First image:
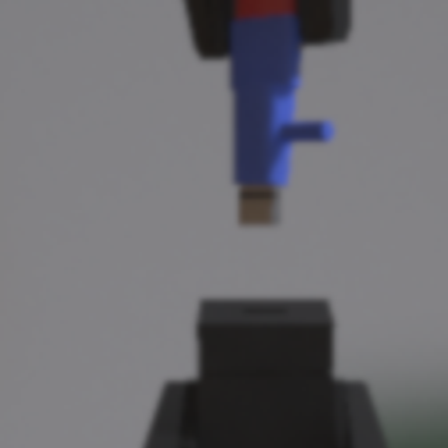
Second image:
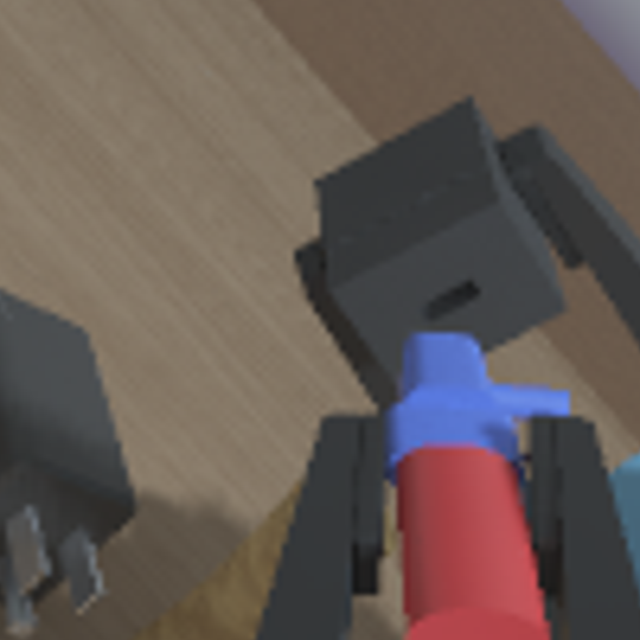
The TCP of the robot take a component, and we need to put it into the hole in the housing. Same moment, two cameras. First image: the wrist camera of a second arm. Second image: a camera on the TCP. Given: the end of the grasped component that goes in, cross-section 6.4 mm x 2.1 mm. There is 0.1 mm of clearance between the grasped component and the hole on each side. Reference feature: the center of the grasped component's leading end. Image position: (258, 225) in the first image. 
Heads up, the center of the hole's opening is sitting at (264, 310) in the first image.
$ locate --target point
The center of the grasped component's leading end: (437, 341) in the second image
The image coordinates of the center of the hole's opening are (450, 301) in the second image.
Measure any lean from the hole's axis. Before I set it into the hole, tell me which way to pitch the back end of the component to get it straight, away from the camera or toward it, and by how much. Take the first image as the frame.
Toward the camera by 12°
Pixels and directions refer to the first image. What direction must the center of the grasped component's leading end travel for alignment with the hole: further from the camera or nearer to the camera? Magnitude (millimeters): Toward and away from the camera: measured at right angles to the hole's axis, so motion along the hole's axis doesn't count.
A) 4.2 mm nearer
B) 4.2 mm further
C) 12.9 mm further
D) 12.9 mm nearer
A
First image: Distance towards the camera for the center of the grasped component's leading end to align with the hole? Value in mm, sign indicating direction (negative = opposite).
4.2
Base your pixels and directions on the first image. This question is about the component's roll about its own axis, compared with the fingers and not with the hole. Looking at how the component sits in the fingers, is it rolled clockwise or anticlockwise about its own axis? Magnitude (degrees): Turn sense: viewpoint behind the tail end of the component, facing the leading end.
Unclear from this view: probably between 19° clockwise and 10° anticlockwise. A closer look or another angle would help.
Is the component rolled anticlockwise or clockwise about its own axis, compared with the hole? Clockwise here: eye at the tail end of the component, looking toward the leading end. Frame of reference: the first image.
Clockwise
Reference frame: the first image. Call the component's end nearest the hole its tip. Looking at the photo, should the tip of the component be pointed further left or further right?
It should be pointed further right.
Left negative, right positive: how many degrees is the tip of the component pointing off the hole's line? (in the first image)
-3°
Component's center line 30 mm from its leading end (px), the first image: (266, 21)
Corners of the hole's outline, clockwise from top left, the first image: (243, 308), (286, 308), (286, 312), (243, 312)
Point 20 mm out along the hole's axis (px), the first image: (264, 176)
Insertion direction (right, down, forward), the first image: [0.00, 0.95, 0.31]
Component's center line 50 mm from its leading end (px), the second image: (470, 584)
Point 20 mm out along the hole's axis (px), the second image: (474, 413)
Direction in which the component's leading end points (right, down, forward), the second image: [-0.06, -0.43, 0.90]
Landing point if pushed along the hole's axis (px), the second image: (424, 276)
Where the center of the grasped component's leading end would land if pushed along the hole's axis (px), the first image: (259, 304)
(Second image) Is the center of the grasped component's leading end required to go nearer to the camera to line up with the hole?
No
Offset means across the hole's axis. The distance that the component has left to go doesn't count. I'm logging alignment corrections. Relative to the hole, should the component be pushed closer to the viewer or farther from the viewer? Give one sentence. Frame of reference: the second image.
It should be pushed farther from the viewer.
